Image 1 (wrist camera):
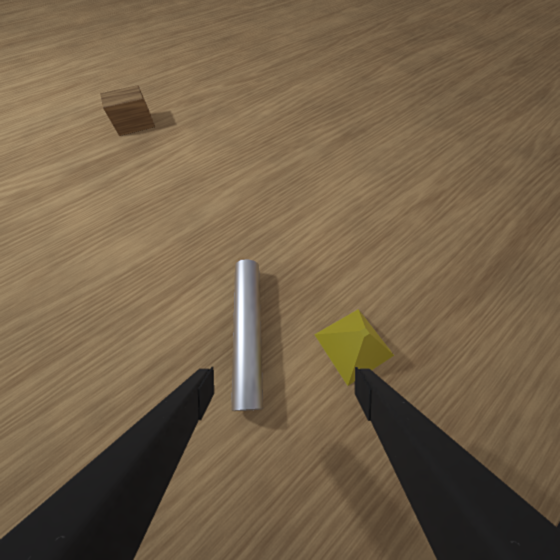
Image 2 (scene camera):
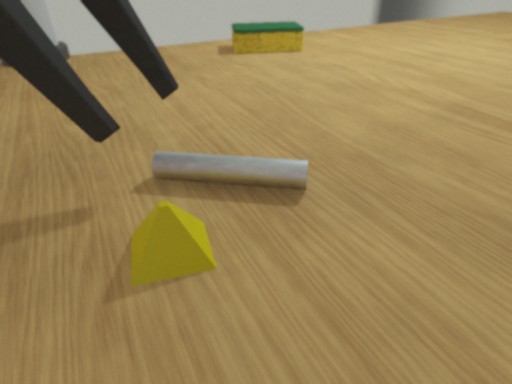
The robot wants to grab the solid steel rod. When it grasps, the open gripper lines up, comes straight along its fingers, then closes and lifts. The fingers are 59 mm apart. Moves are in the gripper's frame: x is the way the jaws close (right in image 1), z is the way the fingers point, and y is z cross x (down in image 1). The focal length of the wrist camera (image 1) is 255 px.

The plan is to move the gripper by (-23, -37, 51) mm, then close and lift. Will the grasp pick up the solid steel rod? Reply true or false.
false

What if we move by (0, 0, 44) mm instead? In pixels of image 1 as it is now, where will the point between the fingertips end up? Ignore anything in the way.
(284, 342)

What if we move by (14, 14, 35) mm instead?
(308, 373)

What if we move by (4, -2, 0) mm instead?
(293, 376)

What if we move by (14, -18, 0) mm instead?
(319, 338)

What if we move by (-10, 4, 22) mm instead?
(263, 366)

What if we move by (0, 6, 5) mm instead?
(284, 387)

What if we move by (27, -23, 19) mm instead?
(339, 316)
